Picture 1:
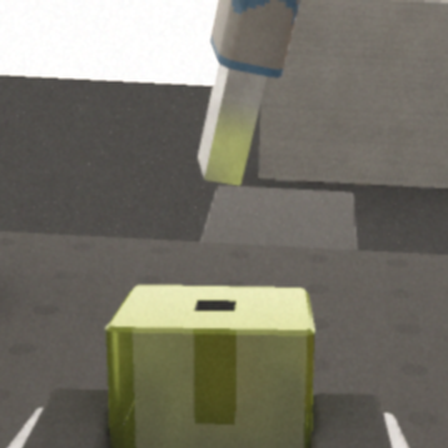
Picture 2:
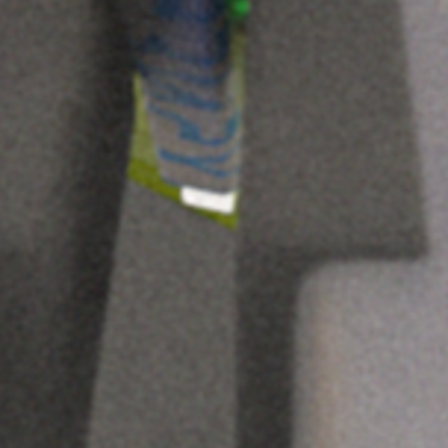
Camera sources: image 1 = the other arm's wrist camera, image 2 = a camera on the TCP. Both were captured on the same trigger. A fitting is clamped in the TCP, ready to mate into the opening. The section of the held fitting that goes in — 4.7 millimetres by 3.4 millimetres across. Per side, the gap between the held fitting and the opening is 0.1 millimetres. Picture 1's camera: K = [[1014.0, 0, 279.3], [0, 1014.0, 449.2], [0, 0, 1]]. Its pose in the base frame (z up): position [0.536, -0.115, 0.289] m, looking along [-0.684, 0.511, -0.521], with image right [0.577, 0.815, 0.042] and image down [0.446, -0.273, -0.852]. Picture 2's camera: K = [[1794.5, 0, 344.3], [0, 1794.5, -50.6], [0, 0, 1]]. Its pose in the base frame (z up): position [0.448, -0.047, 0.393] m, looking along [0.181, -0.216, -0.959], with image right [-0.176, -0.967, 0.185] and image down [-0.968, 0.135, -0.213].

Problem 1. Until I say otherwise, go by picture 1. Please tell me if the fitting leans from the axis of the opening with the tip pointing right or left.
left
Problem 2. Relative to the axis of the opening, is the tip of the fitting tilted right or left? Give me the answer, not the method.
left
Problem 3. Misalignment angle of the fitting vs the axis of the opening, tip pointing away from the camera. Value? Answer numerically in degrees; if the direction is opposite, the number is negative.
17.7
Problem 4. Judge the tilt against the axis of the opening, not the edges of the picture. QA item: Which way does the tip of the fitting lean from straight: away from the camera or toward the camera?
The tip leans 17.7° away from the camera.
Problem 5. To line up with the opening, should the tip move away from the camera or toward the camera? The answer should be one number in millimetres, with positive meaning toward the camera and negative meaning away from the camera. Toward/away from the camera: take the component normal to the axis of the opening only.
5.4
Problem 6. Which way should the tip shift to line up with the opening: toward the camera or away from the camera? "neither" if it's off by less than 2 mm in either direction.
toward
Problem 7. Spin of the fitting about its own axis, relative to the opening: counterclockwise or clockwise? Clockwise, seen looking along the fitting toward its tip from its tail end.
counterclockwise
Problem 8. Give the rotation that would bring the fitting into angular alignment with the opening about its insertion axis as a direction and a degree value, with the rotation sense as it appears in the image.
clockwise 12.8 deg
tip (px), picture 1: (218, 172)
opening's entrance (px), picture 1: (215, 305)
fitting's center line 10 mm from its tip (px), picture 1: (243, 64)
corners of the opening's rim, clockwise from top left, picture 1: (197, 299), (236, 300), (234, 311), (193, 310)
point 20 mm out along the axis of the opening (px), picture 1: (215, 72)
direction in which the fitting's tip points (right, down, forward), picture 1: [-0.25, 0.77, 0.58]
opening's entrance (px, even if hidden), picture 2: (239, 101)
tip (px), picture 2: (215, 176)
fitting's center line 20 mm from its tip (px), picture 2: (204, 92)
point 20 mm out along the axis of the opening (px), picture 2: (256, 118)
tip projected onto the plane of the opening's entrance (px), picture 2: (208, 162)
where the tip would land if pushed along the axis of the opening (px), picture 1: (218, 293)
